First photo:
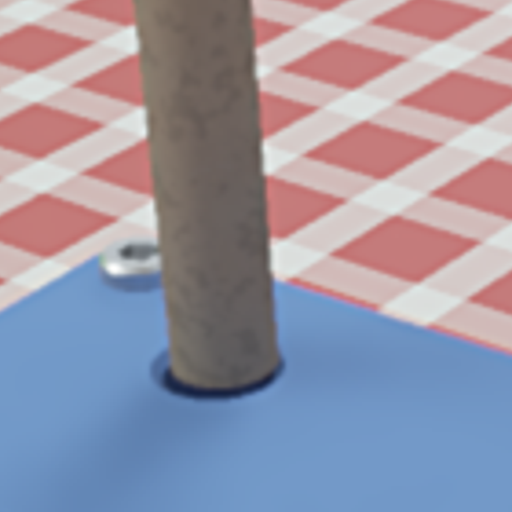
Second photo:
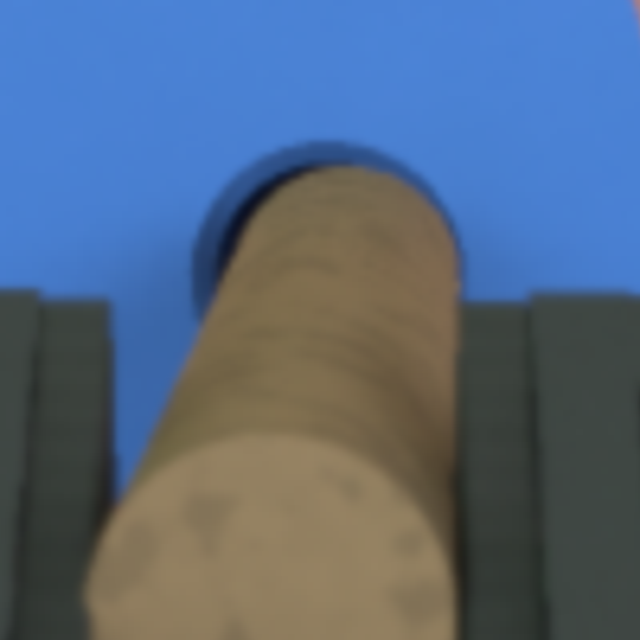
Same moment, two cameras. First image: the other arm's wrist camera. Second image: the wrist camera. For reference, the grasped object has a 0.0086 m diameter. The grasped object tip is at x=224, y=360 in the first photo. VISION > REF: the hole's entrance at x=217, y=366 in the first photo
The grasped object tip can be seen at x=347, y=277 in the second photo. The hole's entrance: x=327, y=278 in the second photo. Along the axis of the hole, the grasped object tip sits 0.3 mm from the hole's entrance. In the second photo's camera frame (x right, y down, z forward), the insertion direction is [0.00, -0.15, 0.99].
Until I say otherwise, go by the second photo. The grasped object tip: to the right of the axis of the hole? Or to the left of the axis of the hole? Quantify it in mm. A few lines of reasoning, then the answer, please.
Tip at x=347, y=277, hole at x=327, y=278
Gap along the axis ≈ 0.3 mm
Pushed straight in, it lands at x=347, y=276
Its miss has a component of 19.8 px to the right
Scale that way ≈ 25.91 px/mm
Offset = 19.8 / 25.91 = 0.8 mm
Answer: right, 0.8 mm
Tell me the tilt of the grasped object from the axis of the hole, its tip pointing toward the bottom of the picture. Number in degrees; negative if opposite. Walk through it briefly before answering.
Tip at x=347, y=277
50 mm back along its center line: x=303, y=470
If it were straight, that would be at x=355, y=498
The difference has a component of 27.6 px toward the top of the picture
At about 35.19 px/mm, that's 27.6 / 35.19 = 0.8 mm
Its rear end leans asin(0.8 / 50) = 1° that way, so its tip points toward the bottom of the picture
Answer: 1
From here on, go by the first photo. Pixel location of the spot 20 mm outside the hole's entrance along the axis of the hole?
x=204, y=127
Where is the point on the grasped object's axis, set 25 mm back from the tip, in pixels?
x=197, y=57
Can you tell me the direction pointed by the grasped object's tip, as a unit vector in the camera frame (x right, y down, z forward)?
[0.07, 0.80, 0.60]
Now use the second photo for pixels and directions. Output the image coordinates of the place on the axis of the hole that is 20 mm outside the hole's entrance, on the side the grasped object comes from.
x=327, y=349
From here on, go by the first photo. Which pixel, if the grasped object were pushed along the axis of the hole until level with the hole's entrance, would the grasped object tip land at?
x=225, y=363
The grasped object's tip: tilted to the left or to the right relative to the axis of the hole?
right
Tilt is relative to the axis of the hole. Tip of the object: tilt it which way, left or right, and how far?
2° to the left
